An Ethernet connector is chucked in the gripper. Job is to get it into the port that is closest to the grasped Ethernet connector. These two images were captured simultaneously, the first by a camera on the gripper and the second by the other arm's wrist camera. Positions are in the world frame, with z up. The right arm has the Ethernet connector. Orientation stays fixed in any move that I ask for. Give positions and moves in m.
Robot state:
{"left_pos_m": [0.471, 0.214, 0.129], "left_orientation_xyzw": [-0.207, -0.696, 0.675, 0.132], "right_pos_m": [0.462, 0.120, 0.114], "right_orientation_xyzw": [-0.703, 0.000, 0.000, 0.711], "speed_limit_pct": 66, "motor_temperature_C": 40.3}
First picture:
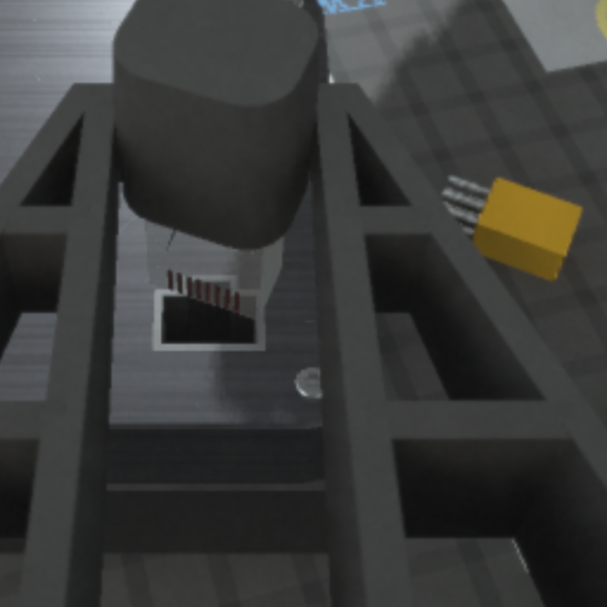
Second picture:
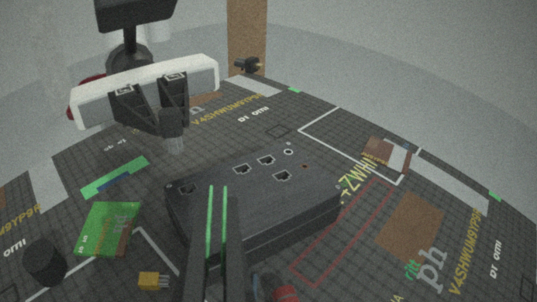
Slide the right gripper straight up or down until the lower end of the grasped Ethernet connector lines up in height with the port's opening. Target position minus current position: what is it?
[0.000, 0.000, -0.029]

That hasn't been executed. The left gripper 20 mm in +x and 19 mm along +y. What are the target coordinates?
[0.491, 0.233, 0.129]
